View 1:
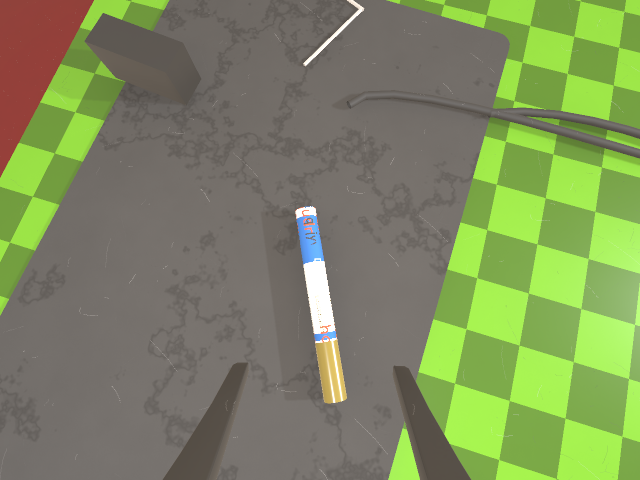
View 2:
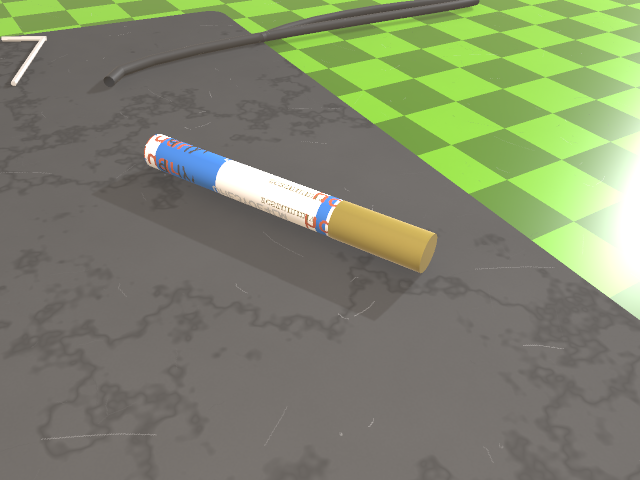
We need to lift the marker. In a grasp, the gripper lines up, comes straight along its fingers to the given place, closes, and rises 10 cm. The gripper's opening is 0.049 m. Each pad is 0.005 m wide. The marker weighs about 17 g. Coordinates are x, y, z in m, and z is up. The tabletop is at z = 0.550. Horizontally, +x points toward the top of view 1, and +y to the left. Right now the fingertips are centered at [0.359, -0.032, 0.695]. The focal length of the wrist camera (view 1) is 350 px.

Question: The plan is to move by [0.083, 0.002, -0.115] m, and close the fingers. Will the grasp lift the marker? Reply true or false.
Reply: false

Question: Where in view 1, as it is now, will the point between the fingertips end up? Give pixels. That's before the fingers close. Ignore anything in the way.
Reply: [318, 222]
